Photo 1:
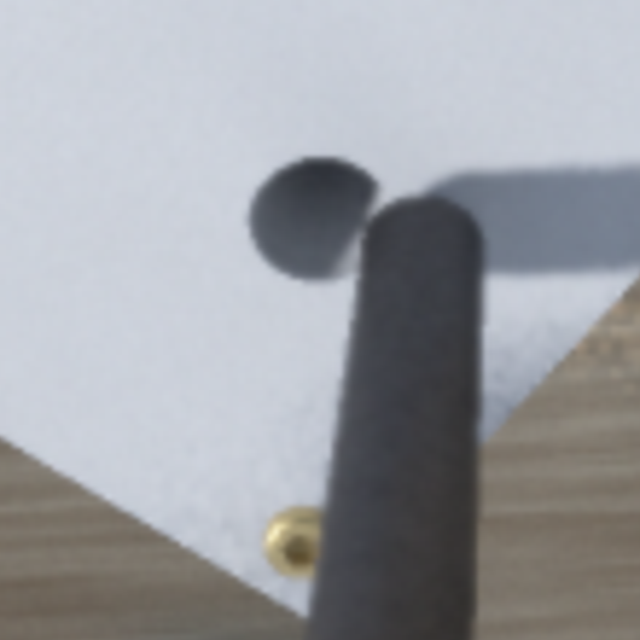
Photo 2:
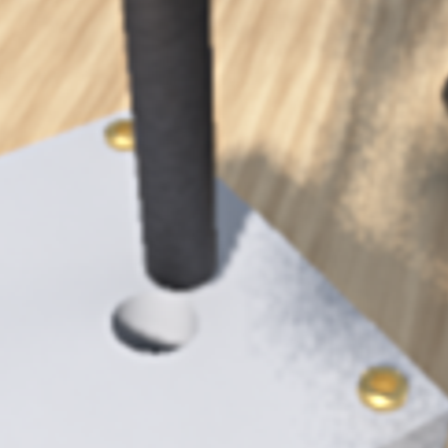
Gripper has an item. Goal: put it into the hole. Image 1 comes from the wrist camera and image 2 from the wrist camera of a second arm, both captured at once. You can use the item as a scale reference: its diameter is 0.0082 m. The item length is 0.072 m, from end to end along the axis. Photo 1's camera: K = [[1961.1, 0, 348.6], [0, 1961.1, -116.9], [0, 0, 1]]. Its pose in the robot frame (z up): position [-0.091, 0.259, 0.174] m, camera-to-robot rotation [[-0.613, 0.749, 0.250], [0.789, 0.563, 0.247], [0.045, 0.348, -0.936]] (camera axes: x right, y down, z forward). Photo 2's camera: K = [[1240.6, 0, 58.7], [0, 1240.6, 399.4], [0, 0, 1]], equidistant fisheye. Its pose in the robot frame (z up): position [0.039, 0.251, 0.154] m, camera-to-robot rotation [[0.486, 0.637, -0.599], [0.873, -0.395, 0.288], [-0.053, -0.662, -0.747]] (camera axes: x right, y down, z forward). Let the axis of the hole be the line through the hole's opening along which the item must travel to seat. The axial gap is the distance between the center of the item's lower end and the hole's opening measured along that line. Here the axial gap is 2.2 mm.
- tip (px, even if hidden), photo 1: (424, 242)
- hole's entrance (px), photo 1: (320, 220)
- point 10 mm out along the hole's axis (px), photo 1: (325, 302)
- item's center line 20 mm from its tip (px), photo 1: (408, 426)
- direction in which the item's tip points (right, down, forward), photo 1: [0.08, -0.34, 0.94]
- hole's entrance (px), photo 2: (154, 322)
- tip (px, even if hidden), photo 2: (180, 269)
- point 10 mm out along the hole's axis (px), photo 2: (154, 253)
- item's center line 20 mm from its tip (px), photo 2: (174, 135)
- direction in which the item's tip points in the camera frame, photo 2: [0.11, 0.57, 0.81]
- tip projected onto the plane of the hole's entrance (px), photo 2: (180, 283)
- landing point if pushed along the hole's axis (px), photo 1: (421, 226)
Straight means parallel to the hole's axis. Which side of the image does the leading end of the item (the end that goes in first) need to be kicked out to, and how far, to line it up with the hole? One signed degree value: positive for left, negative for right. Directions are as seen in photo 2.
3°
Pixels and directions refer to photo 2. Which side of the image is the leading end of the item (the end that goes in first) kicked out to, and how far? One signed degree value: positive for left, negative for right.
-3°
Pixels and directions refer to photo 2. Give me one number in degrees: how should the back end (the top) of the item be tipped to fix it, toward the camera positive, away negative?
-7°
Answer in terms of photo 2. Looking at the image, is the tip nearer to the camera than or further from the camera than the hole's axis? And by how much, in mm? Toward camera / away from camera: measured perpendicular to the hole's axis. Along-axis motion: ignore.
6 mm further
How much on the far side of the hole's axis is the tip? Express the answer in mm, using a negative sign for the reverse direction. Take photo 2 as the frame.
6
